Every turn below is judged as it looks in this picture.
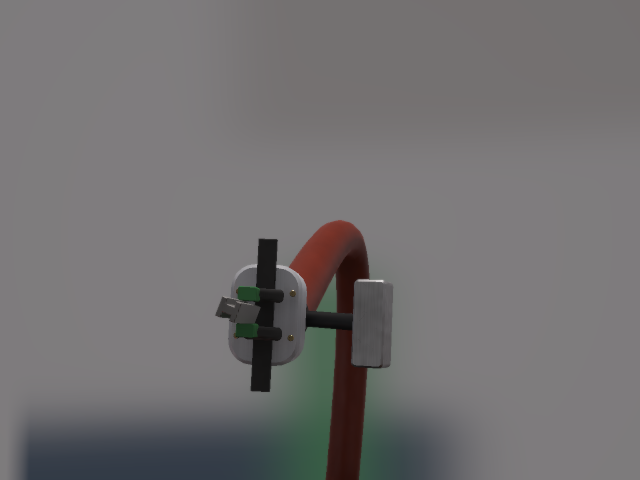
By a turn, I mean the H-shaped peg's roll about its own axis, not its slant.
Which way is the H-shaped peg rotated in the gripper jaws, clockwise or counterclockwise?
clockwise
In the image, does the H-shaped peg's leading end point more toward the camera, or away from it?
toward
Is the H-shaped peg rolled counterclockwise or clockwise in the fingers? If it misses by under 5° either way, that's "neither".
clockwise
